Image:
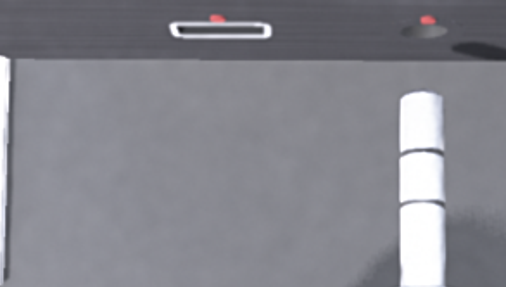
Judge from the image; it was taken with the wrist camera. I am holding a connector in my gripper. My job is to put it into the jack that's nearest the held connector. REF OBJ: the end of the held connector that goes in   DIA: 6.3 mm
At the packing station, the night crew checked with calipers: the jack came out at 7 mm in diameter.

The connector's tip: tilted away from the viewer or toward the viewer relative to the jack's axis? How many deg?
away, 7°

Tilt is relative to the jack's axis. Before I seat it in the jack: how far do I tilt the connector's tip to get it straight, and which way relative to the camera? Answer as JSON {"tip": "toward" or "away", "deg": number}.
{"tip": "toward", "deg": 7}

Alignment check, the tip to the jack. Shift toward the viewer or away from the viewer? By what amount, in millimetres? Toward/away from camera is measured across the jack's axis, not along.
toward, 1.3 mm
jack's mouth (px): (423, 31)
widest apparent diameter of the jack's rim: 48 px
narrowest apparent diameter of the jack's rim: 13 px
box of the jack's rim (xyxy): [399, 24, 447, 37]
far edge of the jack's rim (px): (423, 37)
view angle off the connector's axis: 70°
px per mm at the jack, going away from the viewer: 1.9
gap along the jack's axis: 9.0 mm
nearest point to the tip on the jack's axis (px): (423, 92)
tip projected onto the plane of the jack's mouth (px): (422, 33)
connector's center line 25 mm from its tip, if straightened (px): (423, 264)
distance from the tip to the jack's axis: 1.3 mm
